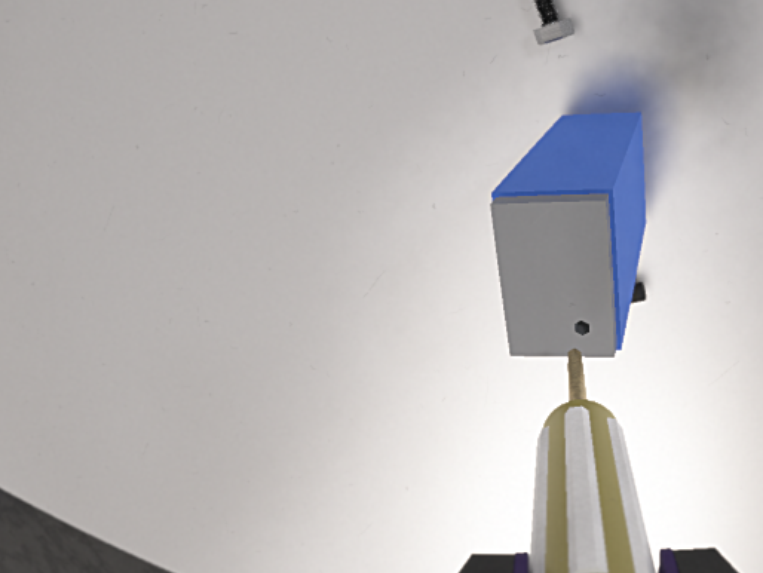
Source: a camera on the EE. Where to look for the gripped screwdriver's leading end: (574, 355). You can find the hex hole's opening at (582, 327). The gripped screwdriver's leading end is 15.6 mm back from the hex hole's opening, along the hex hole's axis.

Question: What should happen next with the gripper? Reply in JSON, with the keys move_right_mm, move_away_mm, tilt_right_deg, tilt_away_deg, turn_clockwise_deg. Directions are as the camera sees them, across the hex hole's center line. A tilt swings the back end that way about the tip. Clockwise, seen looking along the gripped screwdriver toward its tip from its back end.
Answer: {"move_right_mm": -0.3, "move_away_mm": -1.0, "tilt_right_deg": -6, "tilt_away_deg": 17, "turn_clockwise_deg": -3}
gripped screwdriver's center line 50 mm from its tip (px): (579, 413)
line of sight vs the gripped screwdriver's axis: 16°
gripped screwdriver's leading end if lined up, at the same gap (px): (574, 352)
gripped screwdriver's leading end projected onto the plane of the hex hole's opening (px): (582, 330)
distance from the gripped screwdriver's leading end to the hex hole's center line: 1 mm
